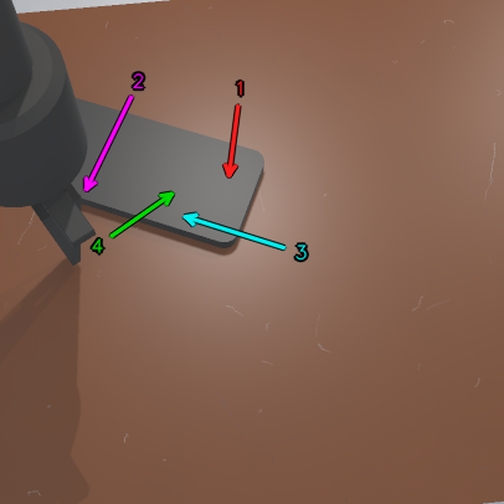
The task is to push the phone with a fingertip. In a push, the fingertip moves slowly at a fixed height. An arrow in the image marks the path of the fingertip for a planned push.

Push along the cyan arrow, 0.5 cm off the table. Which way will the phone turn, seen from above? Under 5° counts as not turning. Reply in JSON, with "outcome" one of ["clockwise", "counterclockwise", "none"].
{"outcome": "clockwise"}
